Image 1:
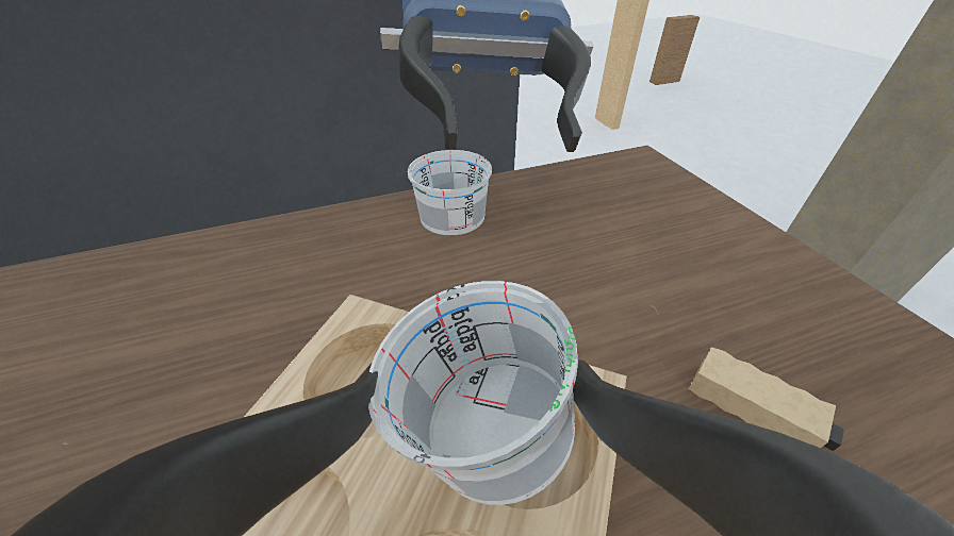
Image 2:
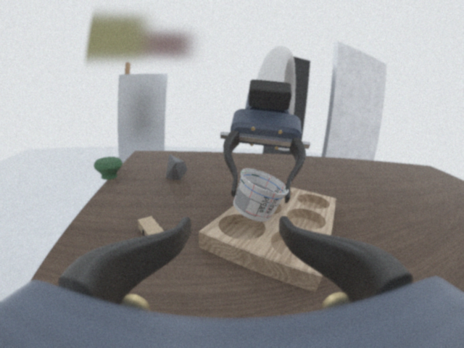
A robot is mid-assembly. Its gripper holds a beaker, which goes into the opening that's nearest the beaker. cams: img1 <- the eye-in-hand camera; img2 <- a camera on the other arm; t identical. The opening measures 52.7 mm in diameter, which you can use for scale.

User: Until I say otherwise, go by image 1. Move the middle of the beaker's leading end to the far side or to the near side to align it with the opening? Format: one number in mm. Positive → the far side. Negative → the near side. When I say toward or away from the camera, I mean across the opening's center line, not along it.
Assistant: 9.8

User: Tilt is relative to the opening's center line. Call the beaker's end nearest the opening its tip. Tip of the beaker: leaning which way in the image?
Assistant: Right

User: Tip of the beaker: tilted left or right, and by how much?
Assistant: Right by 15.0°
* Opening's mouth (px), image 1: (521, 427)
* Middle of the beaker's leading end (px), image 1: (500, 425)
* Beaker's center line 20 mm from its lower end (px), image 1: (483, 390)
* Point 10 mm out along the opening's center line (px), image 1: (523, 413)
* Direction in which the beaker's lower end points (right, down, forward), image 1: [0.28, 0.71, 0.64]
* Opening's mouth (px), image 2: (242, 225)
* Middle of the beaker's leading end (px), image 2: (252, 208)
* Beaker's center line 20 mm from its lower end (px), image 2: (259, 193)
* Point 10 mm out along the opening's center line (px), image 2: (243, 218)
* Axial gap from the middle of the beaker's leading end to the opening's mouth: 18.2 mm
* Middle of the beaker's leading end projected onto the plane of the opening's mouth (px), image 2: (250, 222)
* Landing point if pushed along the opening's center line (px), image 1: (498, 451)
